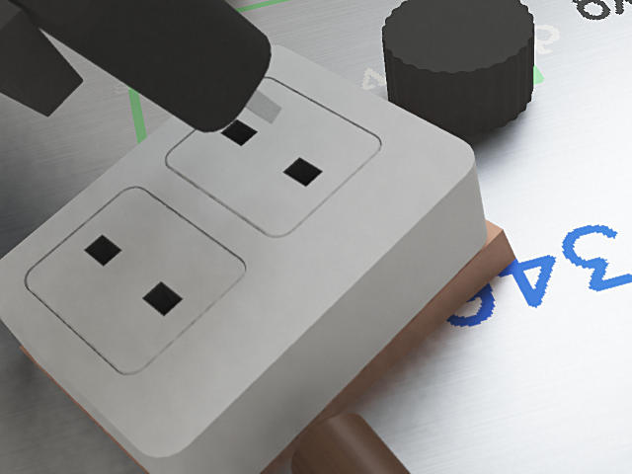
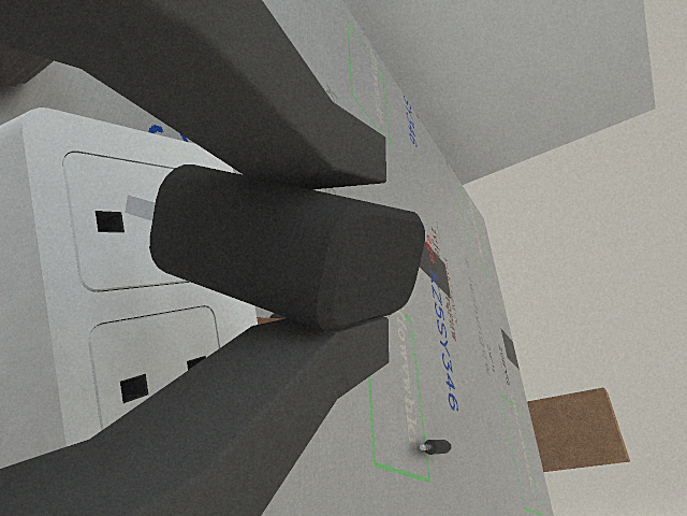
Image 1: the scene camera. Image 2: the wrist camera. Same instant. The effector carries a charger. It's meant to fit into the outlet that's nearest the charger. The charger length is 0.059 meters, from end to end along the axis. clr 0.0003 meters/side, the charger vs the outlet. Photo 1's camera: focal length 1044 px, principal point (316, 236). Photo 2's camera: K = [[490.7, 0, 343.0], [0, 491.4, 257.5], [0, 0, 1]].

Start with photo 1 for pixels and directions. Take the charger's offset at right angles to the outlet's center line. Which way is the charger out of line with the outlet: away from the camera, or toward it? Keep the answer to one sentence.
It is out of line away from the camera.
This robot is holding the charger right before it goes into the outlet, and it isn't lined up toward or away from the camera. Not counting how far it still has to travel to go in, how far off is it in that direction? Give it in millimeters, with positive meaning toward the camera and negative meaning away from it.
-4.6 mm
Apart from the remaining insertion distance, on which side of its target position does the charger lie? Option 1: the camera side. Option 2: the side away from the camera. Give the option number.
2
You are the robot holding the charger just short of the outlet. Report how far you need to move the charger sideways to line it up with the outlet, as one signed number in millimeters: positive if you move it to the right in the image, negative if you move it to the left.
+2.0 mm
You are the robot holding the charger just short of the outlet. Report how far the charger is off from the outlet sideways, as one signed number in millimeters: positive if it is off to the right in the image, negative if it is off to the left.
-2.0 mm
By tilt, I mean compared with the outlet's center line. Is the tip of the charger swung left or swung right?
It's swung right.
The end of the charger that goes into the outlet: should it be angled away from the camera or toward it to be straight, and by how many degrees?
Toward the camera, 10°
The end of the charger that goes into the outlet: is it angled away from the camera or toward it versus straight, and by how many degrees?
Away from the camera, 10°
